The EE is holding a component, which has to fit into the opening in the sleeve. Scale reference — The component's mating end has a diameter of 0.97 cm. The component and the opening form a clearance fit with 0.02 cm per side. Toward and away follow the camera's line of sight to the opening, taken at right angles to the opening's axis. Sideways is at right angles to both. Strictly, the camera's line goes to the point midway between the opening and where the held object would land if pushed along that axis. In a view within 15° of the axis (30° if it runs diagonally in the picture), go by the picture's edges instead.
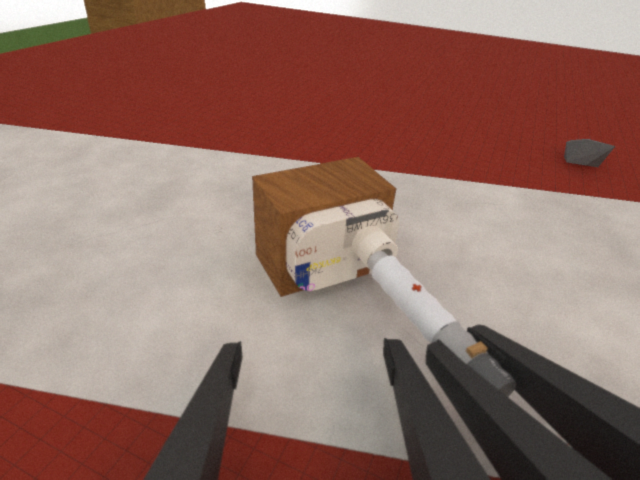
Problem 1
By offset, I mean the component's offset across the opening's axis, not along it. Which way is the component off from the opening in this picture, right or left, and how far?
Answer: Left, 3 mm
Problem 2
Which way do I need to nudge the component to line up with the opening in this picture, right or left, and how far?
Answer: Right, 3 mm
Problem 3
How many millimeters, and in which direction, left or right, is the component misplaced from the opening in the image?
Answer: 3 mm, left
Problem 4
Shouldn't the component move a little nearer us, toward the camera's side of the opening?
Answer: No
